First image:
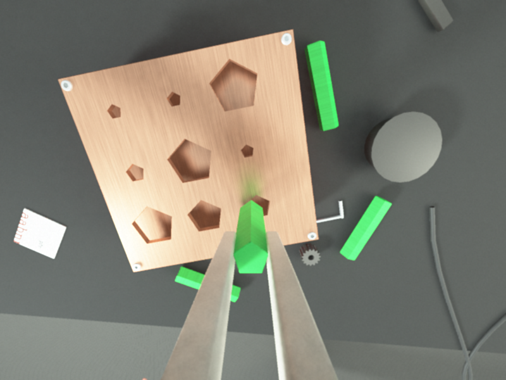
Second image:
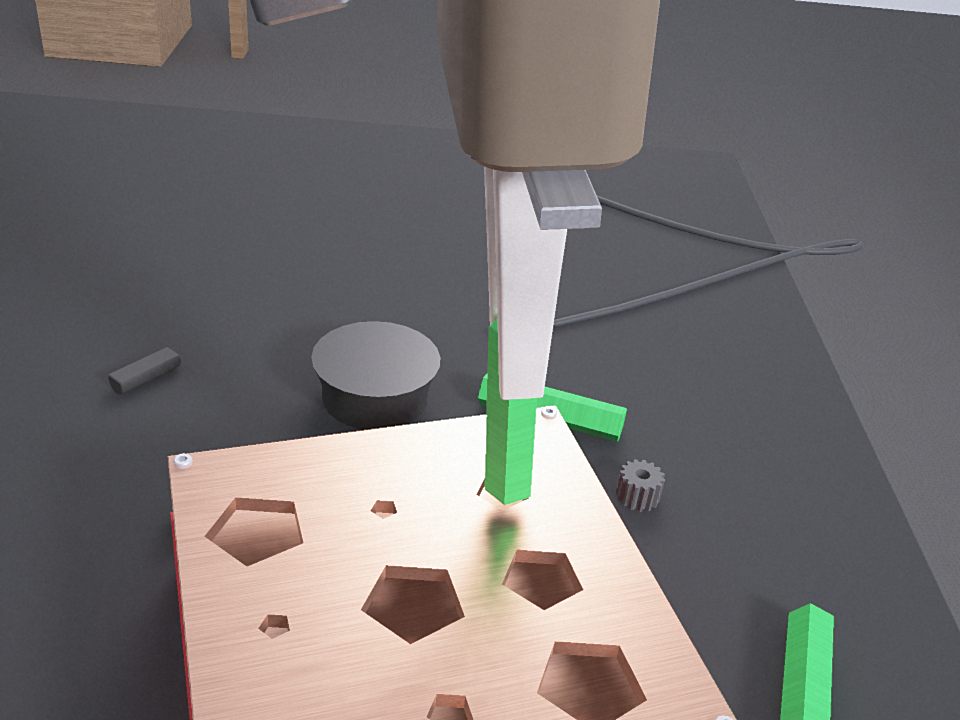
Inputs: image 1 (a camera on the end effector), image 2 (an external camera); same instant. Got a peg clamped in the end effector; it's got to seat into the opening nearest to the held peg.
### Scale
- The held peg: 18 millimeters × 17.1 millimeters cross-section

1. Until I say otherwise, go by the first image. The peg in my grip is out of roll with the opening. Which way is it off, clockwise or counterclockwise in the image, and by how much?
Clockwise, by 11°.
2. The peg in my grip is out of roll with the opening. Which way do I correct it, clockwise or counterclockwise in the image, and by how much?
Counterclockwise, by 11°.
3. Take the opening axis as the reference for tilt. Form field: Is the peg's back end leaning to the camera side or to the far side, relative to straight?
The back end leans 4° to the camera side.
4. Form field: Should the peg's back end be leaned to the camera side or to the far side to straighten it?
The back end should be leaned 4° to the far side.
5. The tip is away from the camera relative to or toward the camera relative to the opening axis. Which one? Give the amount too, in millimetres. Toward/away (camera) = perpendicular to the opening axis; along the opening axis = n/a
Away, 0.6 mm
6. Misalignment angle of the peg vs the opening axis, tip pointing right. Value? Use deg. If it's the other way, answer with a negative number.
0
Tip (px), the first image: (251, 211)
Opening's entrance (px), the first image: (258, 207)
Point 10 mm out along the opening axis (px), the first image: (258, 211)
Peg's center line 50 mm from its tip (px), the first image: (250, 237)
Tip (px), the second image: (508, 488)
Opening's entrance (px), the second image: (502, 490)
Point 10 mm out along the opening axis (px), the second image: (505, 471)
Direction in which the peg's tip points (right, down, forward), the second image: [-0.02, 0.80, 0.61]
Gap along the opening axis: 6.8 mm
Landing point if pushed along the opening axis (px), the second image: (507, 501)
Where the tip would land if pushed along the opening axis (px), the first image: (251, 208)
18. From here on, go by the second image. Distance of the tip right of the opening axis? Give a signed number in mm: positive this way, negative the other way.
2.3
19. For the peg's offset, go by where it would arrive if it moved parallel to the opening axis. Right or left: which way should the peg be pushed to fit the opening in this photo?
It should be pushed to the left.
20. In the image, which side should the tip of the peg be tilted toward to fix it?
Left
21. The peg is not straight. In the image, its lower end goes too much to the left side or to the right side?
right
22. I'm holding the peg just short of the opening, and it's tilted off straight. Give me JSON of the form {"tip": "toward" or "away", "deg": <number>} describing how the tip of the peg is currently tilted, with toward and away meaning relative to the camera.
{"tip": "away", "deg": 2}
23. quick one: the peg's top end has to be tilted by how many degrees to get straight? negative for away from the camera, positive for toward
-2°
